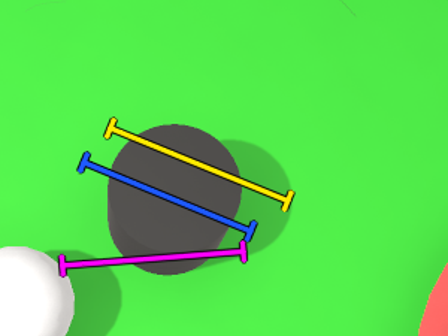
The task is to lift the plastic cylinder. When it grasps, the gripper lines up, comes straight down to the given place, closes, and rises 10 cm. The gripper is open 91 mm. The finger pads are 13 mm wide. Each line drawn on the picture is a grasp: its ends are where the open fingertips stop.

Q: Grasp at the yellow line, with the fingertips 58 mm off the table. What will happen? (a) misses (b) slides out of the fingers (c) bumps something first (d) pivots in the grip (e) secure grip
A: a
